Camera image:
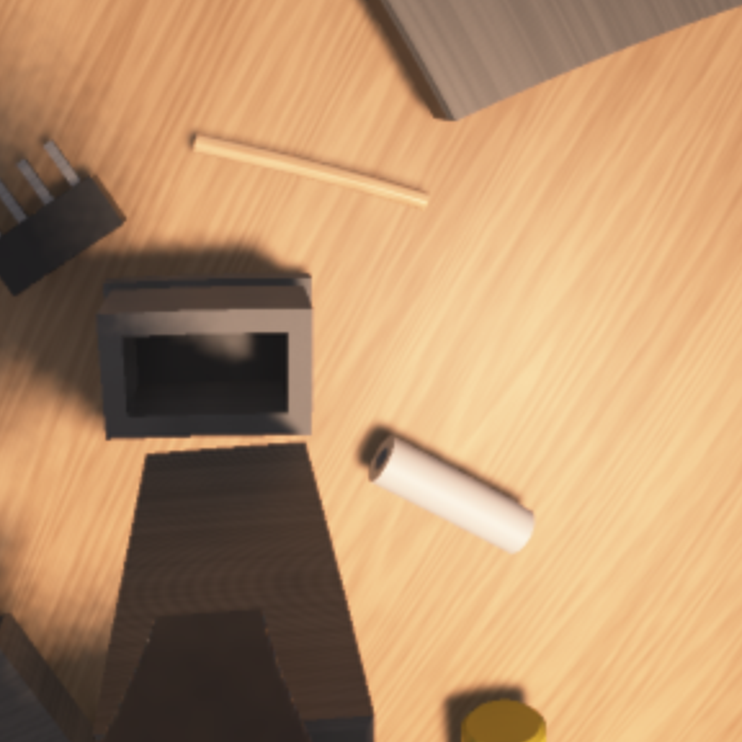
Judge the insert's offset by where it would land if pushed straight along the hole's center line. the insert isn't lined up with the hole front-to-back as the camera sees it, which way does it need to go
forward, toward the camera
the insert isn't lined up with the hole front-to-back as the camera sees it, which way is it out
back, away from the camera
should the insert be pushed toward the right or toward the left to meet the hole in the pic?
toward the left
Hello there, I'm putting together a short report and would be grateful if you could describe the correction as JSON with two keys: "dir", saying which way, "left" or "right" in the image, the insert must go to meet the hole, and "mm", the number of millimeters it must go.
{"dir": "left", "mm": 6.1}
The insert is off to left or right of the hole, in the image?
Right
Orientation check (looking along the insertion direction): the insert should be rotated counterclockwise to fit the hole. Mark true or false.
False
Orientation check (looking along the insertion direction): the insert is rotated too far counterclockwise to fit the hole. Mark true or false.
True
